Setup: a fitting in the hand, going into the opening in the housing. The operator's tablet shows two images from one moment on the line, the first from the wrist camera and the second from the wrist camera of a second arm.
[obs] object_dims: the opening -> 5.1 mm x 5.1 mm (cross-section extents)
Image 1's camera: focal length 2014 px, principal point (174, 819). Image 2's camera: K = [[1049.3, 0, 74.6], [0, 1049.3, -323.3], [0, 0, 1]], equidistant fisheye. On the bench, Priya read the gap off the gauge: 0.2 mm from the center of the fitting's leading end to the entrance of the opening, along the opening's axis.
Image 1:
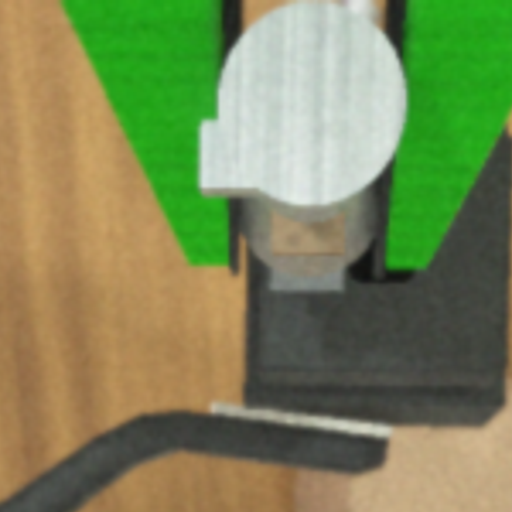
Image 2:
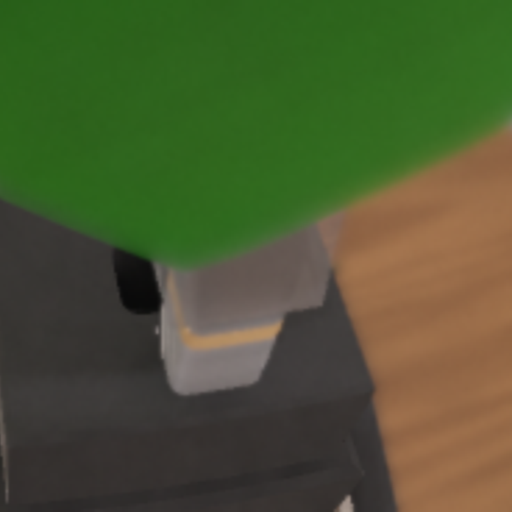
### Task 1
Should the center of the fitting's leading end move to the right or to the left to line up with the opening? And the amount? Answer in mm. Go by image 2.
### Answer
3.3 mm left
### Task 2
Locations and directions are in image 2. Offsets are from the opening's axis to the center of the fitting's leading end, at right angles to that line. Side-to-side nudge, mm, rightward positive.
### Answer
-3.3 mm
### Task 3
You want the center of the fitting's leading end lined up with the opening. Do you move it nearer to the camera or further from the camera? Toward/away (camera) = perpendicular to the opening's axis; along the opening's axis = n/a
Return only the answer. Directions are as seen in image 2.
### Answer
Further
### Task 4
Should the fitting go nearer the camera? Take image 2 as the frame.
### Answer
No
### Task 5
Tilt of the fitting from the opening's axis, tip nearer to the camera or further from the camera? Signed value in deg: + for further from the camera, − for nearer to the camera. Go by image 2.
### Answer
0
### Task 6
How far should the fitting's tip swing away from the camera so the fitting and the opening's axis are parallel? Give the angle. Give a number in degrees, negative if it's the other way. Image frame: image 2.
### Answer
0
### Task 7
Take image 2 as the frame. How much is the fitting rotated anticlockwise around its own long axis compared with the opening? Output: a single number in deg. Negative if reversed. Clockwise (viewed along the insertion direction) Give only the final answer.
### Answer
0
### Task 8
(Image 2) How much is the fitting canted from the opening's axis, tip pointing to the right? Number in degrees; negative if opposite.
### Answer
0
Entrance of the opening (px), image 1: (382, 248)
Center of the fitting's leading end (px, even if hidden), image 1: (307, 262)
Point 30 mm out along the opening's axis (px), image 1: (399, 167)
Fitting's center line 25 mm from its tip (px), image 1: (309, 199)
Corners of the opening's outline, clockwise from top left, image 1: (349, 213), (417, 214), (415, 283), (347, 283)
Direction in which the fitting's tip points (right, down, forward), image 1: [0.06, -0.11, 0.99]
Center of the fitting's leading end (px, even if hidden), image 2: (206, 357)
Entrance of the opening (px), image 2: (163, 271)
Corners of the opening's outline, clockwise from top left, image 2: (107, 237), (200, 227), (221, 303), (123, 317)
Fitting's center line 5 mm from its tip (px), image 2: (221, 310)
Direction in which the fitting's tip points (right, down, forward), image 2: [-0.04, 0.90, 0.44]
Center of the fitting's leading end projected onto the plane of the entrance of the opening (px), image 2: (206, 358)
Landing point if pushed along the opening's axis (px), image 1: (307, 262)
